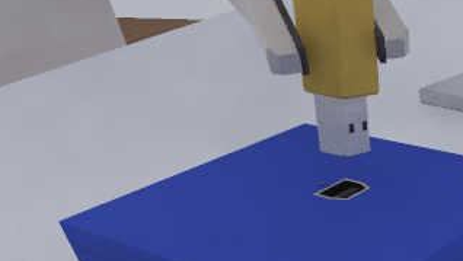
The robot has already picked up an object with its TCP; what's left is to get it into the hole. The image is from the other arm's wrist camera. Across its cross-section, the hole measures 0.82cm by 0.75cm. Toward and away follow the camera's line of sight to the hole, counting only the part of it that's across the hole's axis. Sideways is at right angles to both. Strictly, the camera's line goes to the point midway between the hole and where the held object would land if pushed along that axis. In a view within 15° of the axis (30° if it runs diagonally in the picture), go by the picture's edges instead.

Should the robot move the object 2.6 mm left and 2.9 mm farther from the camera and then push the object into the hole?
No. Tilt the object's top 7° left and 6° closer to the camera, pivoting on its tip. Then make that move, and push it straight in.
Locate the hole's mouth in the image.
[344, 190]
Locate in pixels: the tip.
[347, 151]
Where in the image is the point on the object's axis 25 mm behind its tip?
[335, 24]
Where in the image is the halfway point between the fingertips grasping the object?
[344, 56]
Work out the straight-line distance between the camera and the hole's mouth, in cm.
16.6 cm
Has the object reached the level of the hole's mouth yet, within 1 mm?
No
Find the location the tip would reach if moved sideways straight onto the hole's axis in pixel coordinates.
[334, 148]
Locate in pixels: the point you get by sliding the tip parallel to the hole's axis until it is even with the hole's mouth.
[357, 193]
